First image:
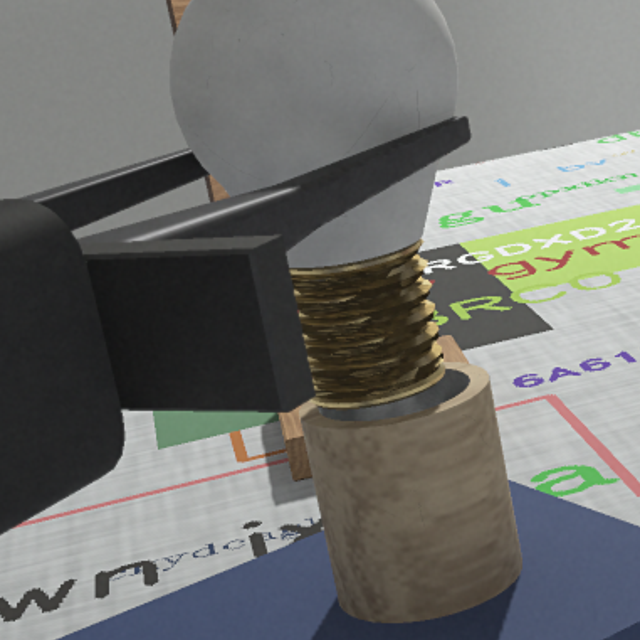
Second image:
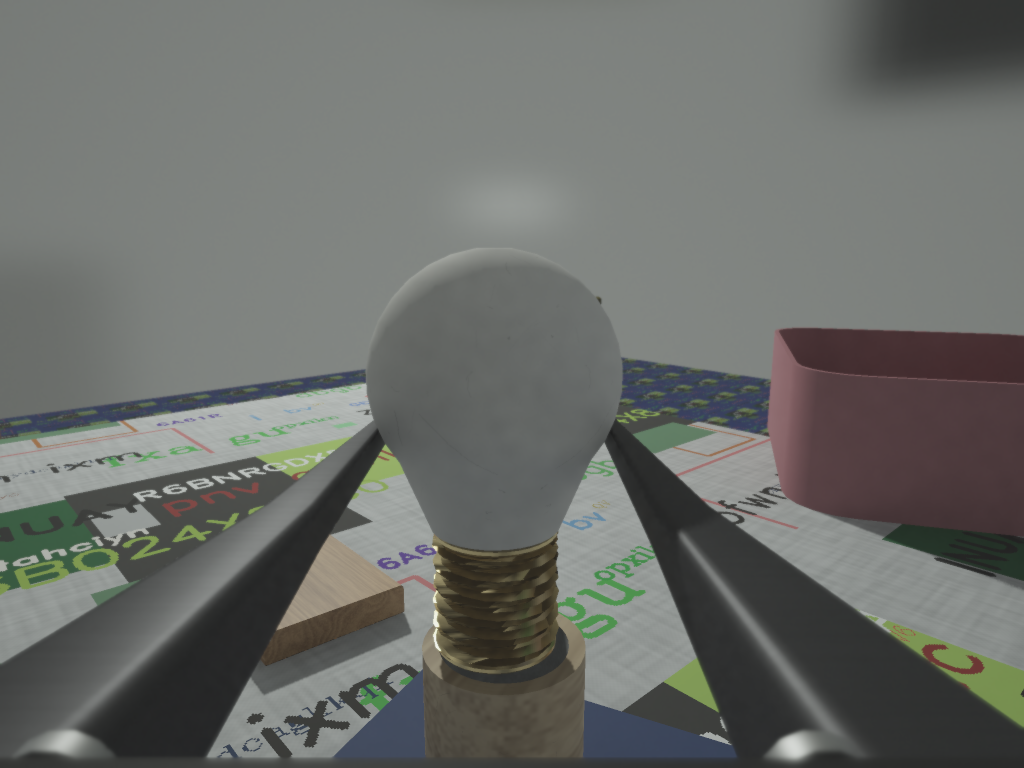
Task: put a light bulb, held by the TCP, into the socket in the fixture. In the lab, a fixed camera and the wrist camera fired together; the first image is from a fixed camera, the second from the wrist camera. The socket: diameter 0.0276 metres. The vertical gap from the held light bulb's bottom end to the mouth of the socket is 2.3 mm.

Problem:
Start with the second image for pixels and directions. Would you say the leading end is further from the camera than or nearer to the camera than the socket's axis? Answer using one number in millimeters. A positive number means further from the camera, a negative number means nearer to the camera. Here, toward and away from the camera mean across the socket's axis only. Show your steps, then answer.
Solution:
The second image: leading end at [496, 639], socket at [503, 642]
The first image: leading end at [377, 386], socket at [394, 393]
Let g be the gap along the axis, d the offset away from the second image's camera, and s the offset to the right in the second image
s ≈ -1.6 mm
In the second image it looks 0.6 mm out along the axis: 0.85 g + 0.53 d = 0.6
In the first image it looks -2.8 mm across the axis (right is positive): 0.57 d + 0.82 s = -2.8
Solving: g = 2.3 mm, d = -2.6 mm
Final answer: -2.6
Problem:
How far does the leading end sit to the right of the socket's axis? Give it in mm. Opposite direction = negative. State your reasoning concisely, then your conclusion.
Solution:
Leading end at [496, 639], socket at [503, 642]
Gap along the axis ≈ 2.3 mm
Pushed straight in, it lands at [496, 649]
Its miss has a component of 7.8 px to the left
Scale that way ≈ 4.75 px/mm
Offset = 7.8 / 4.75 = 1.6 mm
Final answer: -1.6
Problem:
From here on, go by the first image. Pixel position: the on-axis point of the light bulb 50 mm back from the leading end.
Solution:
[322, 112]
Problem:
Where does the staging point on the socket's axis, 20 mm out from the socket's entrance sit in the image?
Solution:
[373, 287]
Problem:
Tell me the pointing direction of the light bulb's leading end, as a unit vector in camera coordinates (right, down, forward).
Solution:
[0.15, 0.96, 0.25]
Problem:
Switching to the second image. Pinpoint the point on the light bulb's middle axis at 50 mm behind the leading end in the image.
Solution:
[494, 405]
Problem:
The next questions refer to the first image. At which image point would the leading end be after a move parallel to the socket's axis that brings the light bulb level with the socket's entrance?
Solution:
[379, 398]
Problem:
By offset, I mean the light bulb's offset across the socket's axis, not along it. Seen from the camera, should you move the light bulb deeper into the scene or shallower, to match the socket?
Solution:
Deeper
